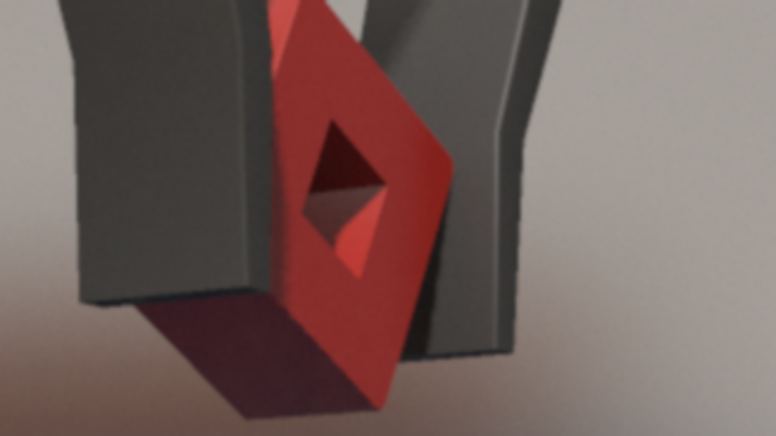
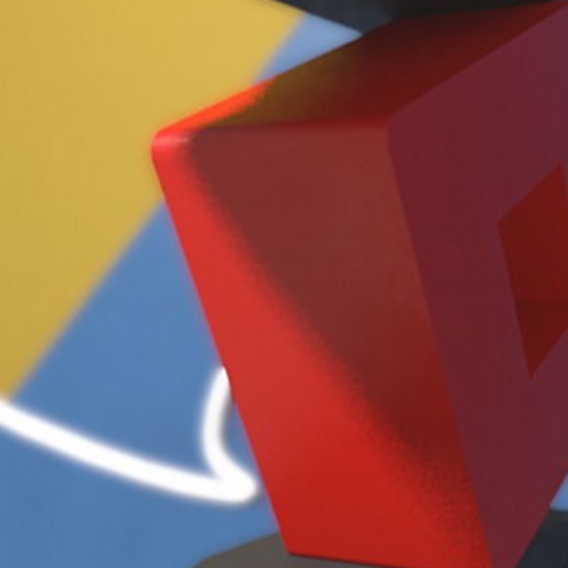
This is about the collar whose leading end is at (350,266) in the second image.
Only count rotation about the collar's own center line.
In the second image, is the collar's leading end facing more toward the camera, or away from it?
away

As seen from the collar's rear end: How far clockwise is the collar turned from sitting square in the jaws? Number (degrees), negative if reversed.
-25

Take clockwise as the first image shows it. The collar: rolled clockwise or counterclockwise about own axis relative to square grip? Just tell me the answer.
clockwise

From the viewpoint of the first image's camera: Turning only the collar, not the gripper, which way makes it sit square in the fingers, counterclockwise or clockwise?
counterclockwise
